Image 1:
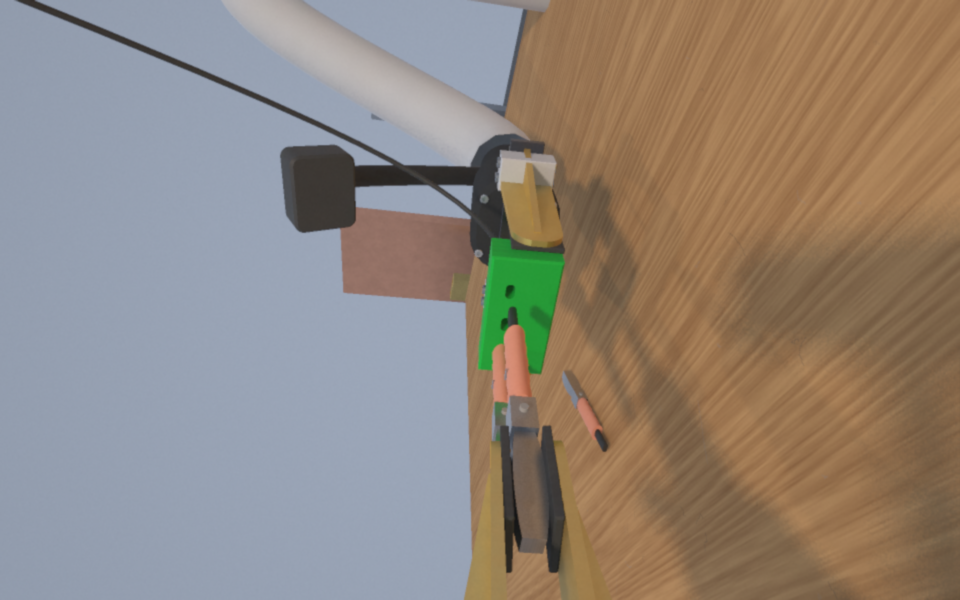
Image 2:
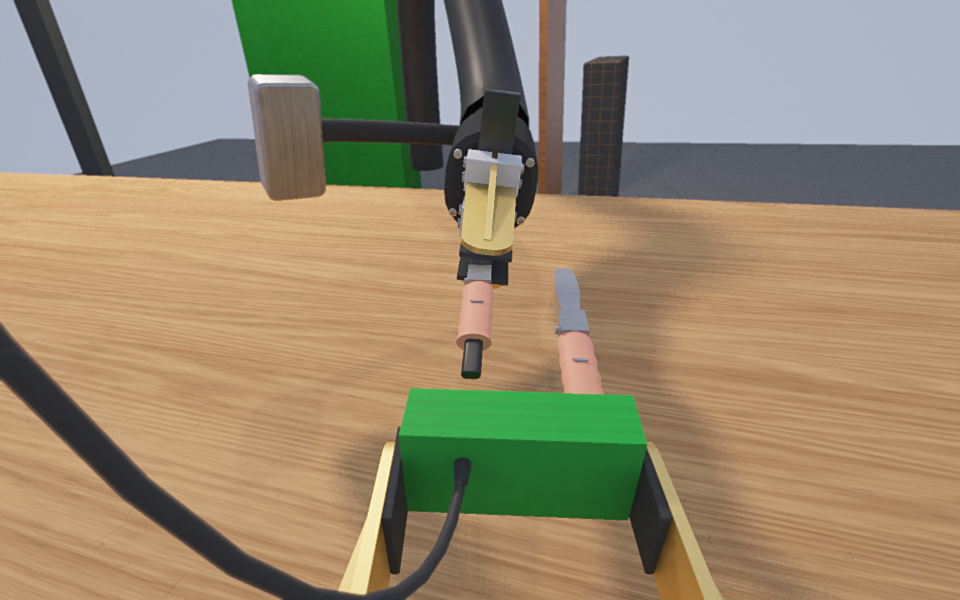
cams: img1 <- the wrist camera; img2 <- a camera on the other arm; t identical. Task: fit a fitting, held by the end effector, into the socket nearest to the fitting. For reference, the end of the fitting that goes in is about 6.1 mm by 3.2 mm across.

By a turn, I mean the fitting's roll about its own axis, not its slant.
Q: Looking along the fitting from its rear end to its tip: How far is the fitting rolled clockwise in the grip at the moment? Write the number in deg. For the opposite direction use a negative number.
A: 6

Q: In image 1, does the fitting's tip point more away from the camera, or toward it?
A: away
